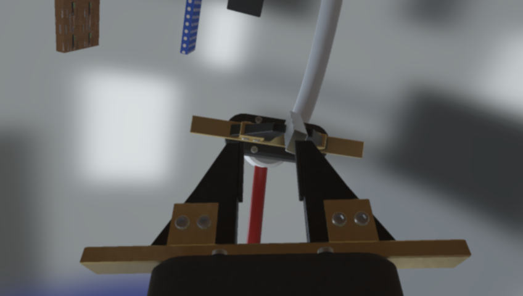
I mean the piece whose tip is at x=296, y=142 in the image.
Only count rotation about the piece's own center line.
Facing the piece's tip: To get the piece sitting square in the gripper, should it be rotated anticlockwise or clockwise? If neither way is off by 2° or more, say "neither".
Anticlockwise
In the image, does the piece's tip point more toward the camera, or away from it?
Toward
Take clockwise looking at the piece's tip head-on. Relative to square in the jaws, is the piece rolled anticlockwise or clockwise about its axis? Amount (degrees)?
Clockwise, 11°
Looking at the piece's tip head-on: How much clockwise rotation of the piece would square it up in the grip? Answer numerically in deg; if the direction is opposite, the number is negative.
-11
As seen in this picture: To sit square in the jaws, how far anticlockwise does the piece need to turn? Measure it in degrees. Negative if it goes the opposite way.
+11
